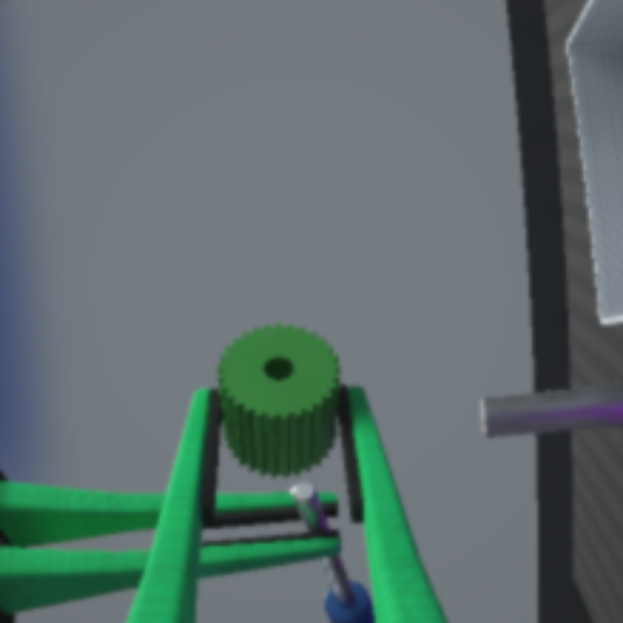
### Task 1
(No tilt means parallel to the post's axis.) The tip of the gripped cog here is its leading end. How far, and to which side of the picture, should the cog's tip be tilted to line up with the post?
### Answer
11° to the right

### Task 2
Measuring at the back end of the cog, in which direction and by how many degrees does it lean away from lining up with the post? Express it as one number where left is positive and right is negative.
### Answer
-11°

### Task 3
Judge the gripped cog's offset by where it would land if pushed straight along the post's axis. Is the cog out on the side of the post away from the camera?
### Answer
No

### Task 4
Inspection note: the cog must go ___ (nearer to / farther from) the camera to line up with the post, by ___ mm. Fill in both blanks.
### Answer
Farther from, 1.3 mm
